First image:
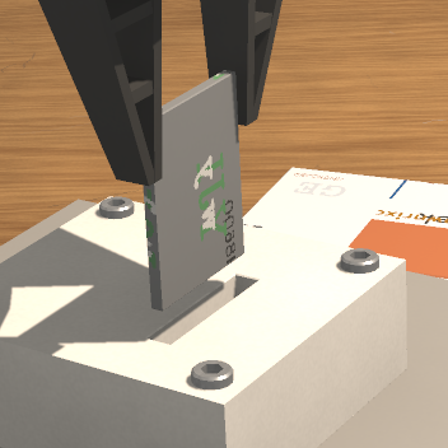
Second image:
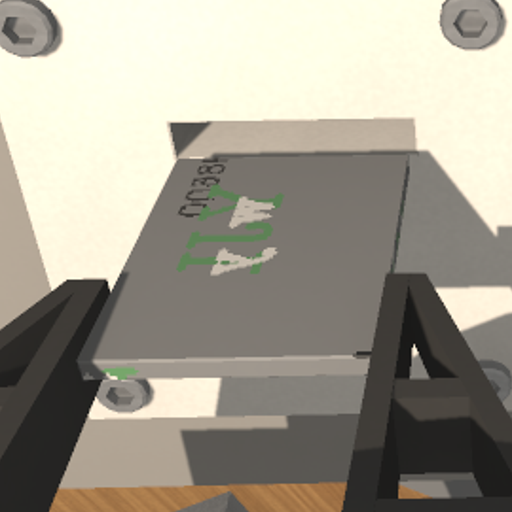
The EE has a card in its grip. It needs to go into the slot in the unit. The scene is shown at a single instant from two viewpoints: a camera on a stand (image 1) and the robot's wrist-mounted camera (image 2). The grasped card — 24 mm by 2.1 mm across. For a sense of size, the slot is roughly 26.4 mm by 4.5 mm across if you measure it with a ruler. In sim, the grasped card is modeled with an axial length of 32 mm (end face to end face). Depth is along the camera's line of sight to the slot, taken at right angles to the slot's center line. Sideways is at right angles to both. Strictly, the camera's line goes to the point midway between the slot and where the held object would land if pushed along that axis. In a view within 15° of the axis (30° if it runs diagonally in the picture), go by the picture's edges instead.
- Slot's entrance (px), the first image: (204, 307)
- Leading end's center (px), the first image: (199, 281)
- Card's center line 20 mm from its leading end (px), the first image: (192, 166)
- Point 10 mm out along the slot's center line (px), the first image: (200, 251)
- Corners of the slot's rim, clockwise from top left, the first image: (146, 337), (235, 273), (258, 279), (170, 344)
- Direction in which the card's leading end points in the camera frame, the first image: [0.11, 0.92, 0.37]
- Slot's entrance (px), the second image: (294, 139)
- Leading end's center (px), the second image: (294, 164)
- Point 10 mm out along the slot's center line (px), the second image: (277, 188)
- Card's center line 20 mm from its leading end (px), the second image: (257, 279)
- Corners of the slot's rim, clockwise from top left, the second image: (168, 123), (414, 119), (416, 155), (176, 159)
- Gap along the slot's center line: 0.0052 m
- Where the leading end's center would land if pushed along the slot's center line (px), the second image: (302, 139)
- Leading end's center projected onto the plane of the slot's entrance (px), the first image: (200, 309)

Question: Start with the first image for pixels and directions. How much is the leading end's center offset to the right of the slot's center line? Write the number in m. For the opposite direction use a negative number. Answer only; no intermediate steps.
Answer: -0.0005

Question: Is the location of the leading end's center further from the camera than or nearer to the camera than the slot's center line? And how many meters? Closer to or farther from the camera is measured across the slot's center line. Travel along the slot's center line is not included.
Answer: 0.0007 m nearer

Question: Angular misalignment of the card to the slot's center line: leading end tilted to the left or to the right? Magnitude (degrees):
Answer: 0°

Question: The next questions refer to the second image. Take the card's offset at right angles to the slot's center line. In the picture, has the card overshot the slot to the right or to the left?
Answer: It has overshot to the right.

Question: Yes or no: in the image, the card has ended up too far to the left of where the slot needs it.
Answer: No
